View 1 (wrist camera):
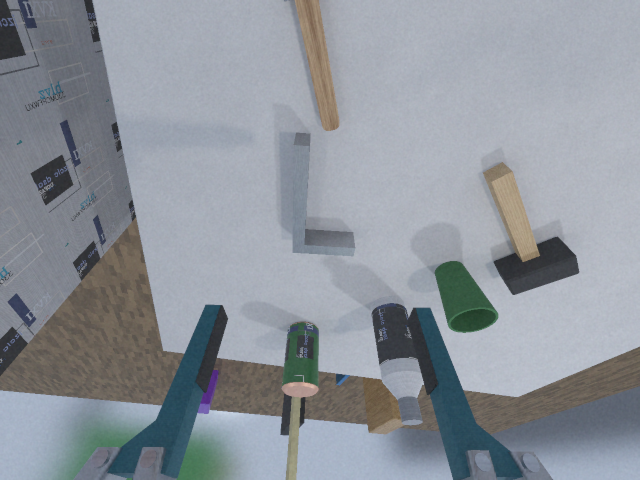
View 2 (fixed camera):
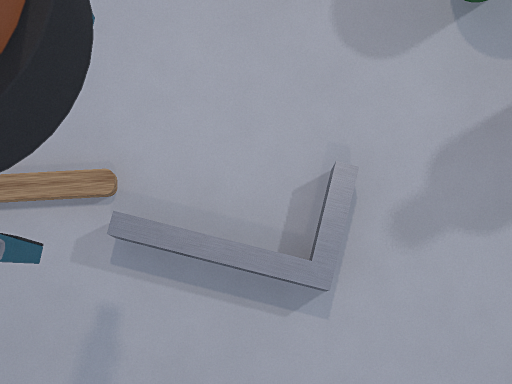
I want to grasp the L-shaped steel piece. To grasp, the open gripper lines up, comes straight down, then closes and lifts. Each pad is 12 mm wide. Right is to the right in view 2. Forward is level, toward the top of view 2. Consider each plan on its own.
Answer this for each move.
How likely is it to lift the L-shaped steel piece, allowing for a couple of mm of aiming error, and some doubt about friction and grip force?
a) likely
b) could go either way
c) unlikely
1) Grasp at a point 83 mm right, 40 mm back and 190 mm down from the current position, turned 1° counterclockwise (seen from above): b
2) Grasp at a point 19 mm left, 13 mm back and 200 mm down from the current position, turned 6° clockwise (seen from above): c
